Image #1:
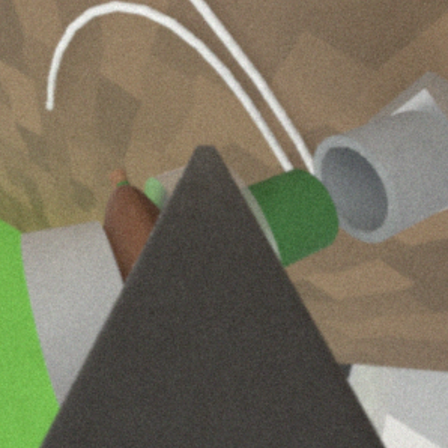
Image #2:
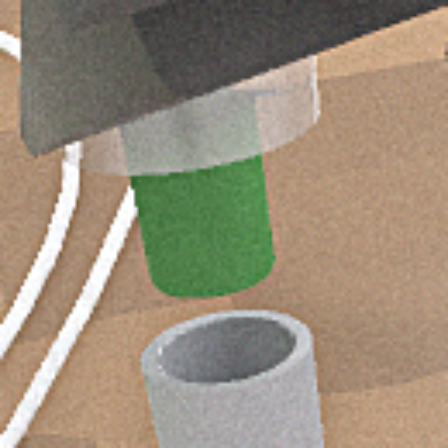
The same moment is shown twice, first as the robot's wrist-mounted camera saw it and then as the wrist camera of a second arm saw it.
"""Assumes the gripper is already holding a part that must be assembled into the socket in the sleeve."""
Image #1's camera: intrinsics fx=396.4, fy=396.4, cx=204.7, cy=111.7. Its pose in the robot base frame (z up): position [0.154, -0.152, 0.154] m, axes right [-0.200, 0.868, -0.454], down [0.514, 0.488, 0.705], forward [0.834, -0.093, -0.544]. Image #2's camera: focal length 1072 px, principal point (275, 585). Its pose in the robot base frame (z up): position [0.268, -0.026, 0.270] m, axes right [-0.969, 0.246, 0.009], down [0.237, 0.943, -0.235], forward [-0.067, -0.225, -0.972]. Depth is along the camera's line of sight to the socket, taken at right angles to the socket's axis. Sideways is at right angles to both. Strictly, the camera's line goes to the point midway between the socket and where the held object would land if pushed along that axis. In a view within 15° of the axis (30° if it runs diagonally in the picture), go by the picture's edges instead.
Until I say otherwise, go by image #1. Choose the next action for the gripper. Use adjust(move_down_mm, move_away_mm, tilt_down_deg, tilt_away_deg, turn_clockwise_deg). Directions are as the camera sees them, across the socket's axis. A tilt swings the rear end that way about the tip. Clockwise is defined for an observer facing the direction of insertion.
adjust(0.0, 0.0, 0, 0, 0)
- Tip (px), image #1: (310, 206)
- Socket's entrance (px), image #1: (350, 188)
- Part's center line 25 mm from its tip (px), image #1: (232, 239)
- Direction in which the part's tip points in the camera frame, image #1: [0.89, -0.25, 0.39]
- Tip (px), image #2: (213, 272)
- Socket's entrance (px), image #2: (226, 348)
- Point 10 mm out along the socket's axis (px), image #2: (217, 297)
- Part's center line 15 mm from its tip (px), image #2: (199, 187)
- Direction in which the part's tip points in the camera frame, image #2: [0.12, 0.77, 0.63]
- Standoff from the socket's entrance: 14.8 mm
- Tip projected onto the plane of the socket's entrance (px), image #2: (226, 348)
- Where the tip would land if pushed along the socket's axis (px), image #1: (350, 188)
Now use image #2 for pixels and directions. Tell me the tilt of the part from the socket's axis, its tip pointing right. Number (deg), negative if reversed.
0
